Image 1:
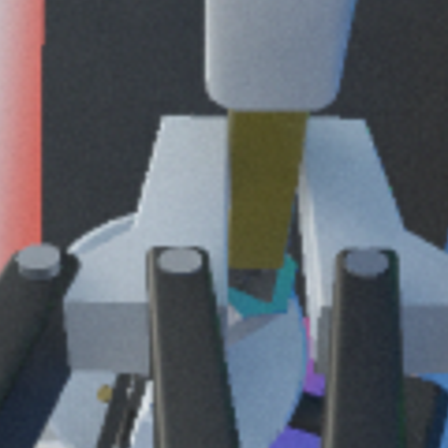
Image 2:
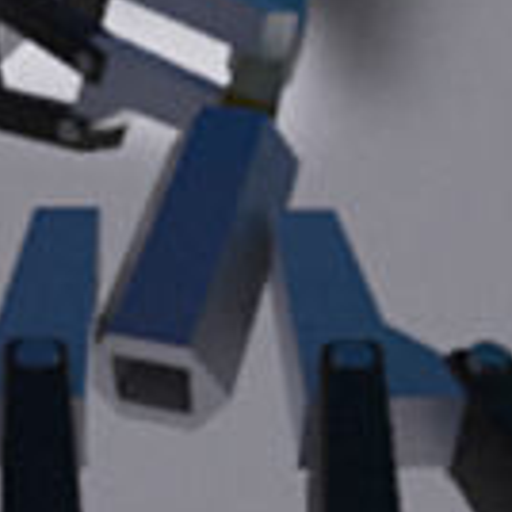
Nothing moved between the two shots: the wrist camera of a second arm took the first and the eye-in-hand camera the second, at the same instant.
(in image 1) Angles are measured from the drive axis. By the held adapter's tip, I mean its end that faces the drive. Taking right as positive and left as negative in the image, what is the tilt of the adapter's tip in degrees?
26°
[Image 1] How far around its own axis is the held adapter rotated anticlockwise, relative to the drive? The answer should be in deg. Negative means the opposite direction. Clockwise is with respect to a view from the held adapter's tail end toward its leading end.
14
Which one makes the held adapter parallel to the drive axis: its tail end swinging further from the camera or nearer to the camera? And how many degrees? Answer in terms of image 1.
4° further
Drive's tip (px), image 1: (255, 241)
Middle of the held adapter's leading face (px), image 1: (252, 270)
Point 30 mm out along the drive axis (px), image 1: (250, 298)
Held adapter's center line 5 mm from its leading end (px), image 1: (239, 279)
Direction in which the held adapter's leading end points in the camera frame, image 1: [0.44, -0.46, -0.77]
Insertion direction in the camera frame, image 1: [0.00, -0.49, -0.87]
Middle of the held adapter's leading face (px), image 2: (236, 151)
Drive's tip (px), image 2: (243, 126)
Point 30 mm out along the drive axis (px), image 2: (226, 185)
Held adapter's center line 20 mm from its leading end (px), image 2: (201, 249)
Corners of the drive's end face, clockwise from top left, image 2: (223, 89), (281, 107), (263, 162), (207, 144)
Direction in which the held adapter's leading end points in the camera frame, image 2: [0.31, -0.69, 0.65]
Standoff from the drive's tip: 14.1 mm
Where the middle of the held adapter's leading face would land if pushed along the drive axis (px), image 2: (243, 126)
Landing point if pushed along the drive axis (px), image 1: (255, 241)
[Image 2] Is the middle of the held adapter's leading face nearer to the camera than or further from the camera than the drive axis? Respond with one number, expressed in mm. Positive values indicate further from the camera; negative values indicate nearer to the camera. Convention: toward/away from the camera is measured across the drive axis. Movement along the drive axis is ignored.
0.1
